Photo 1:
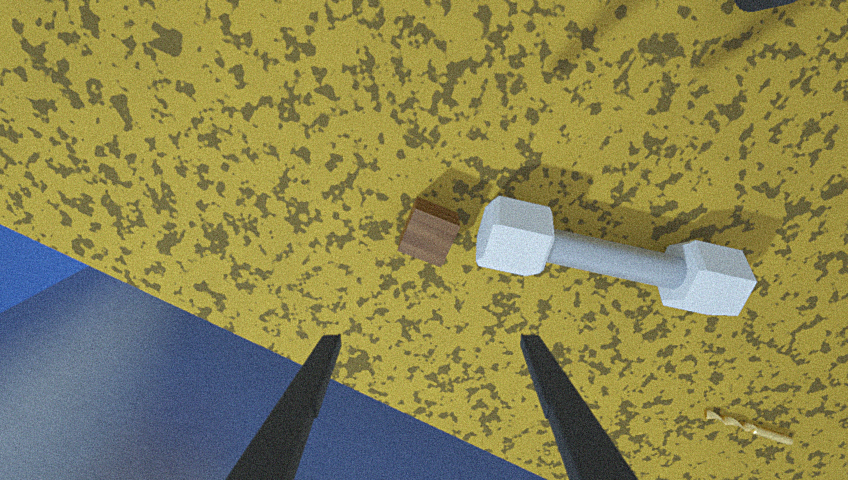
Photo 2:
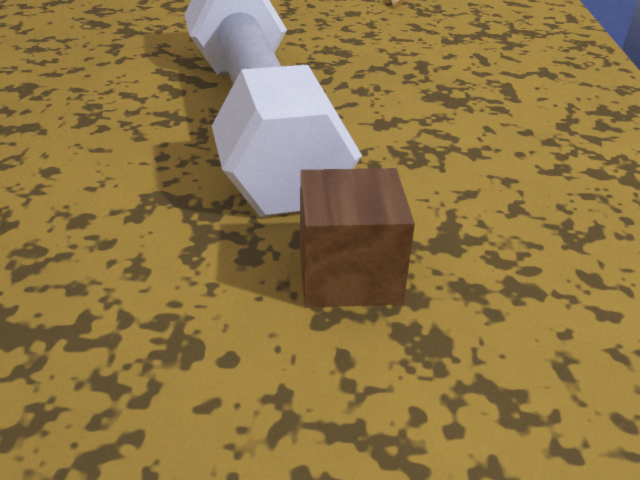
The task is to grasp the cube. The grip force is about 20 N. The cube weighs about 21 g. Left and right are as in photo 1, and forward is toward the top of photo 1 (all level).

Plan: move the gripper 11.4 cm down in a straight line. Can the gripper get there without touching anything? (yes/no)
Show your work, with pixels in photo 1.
Path of the gripper's tip: (430, 339) to (430, 241)
Height above the table: 14.8 cm to 3.5 cm
After 10.3 cm, a finger hits the dumbbell at (491, 250).
Answer: no
